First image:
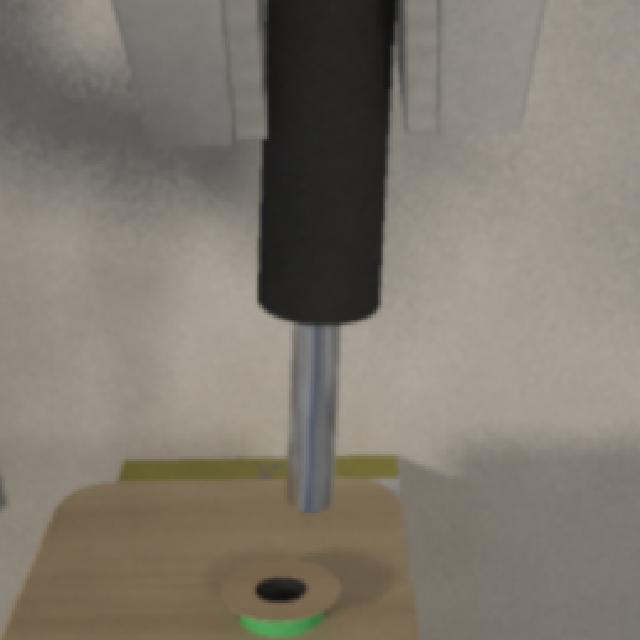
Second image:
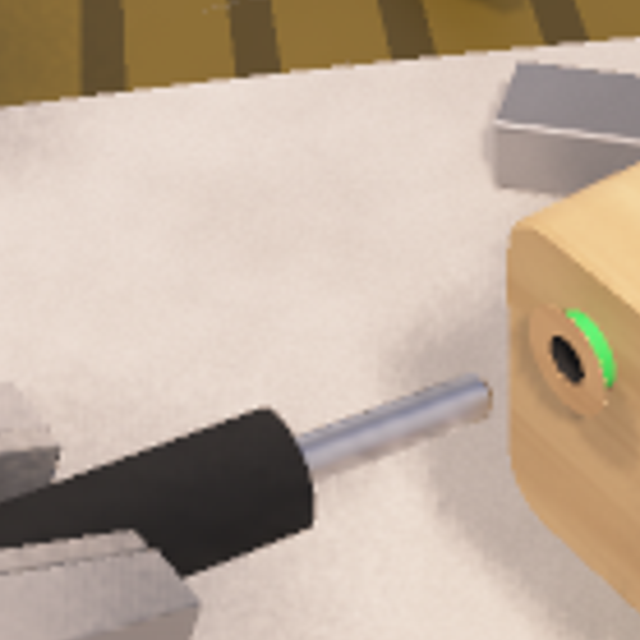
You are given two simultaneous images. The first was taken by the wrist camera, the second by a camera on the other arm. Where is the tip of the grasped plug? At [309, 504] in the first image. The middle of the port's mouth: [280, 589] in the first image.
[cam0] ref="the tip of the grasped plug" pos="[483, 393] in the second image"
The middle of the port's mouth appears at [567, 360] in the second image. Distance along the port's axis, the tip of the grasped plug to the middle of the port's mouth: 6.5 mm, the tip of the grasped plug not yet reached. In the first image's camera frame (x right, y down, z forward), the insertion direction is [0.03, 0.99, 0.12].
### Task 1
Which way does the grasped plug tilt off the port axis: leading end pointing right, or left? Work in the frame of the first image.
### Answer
Left

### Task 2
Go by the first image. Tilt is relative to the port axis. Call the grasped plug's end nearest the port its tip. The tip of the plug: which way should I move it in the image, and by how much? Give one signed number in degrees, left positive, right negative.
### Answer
-4°

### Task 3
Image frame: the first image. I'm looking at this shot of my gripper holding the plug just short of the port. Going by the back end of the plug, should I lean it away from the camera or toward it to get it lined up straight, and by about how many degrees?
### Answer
Away from the camera, 6°

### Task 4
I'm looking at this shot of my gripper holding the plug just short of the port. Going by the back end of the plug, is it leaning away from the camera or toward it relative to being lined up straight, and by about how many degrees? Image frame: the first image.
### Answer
Toward the camera, 6°
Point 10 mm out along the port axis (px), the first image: [277, 472]
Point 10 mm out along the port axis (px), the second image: [465, 415]
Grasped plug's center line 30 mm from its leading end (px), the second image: [140, 523]
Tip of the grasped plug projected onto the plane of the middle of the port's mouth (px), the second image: [547, 359]
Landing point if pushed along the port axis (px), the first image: [311, 578]

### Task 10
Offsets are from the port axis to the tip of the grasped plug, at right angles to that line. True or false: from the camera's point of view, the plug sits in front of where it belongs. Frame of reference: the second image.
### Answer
False

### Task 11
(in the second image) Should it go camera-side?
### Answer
Yes.

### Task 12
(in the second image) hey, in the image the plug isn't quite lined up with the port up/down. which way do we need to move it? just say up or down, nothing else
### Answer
down

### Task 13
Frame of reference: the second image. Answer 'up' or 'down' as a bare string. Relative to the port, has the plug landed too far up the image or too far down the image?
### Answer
up
